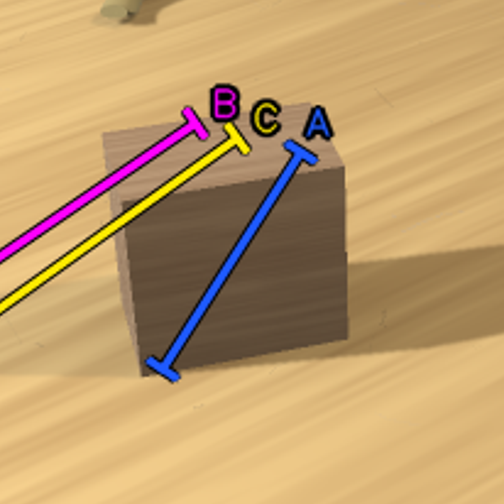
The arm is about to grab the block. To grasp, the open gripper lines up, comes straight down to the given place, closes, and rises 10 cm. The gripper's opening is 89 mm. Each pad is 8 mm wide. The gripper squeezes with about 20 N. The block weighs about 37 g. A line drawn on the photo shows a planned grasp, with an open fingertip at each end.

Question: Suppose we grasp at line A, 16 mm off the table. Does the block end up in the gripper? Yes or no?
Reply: Yes
